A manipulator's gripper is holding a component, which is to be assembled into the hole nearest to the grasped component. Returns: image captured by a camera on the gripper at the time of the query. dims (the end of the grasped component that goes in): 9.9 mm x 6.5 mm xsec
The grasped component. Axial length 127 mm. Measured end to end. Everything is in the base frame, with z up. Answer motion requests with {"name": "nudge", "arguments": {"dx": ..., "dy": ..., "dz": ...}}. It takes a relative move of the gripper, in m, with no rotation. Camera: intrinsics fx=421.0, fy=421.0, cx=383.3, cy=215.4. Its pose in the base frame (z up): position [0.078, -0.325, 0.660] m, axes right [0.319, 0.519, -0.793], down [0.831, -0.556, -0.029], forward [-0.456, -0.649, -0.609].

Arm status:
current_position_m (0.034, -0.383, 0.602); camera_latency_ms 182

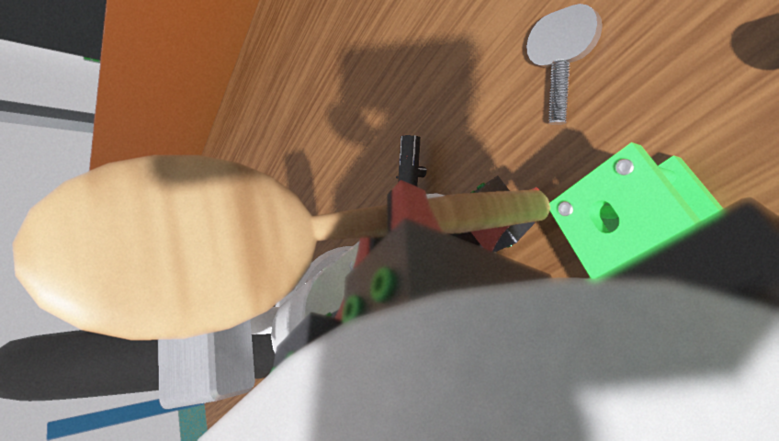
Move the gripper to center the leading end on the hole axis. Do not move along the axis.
{"name": "nudge", "arguments": {"dx": 0.009, "dy": 0.007, "dz": 0.000}}

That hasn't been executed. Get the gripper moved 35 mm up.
{"name": "nudge", "arguments": {"dx": 0.000, "dy": 0.000, "dz": 0.035}}
